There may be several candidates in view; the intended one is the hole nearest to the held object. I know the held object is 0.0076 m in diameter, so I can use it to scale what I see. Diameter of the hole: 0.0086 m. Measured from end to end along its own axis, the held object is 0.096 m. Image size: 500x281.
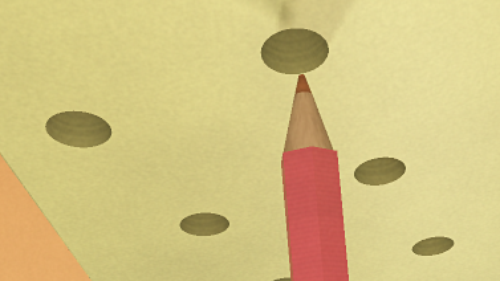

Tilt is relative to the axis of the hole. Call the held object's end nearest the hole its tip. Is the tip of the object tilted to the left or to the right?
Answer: The tip is tilted to the right.

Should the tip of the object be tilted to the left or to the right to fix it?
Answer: The tip should be tilted to the left.

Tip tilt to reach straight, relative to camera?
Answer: 14° away from the camera.

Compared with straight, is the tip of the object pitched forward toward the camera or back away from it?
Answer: The tip is pitched forward toward the camera.

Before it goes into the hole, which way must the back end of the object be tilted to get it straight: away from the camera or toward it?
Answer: The back end must be tilted 14° toward the camera.
